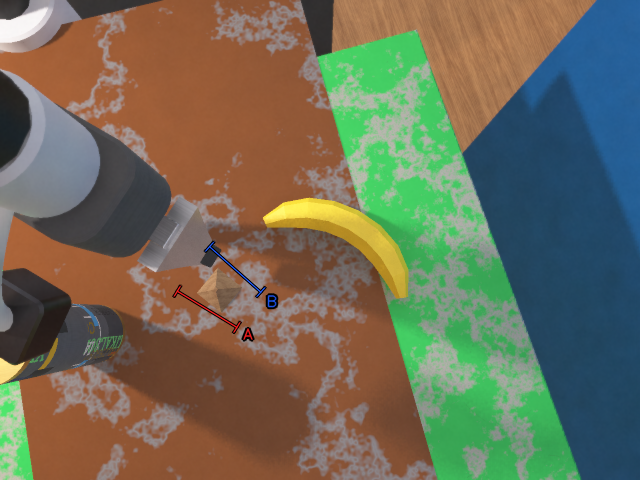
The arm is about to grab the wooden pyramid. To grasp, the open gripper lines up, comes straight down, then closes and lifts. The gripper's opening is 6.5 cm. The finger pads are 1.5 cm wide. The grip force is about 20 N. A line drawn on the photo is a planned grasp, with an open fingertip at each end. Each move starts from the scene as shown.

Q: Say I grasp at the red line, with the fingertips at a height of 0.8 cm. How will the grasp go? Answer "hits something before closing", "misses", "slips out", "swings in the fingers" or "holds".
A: misses

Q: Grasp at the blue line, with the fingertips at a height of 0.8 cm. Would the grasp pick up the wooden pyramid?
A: No.
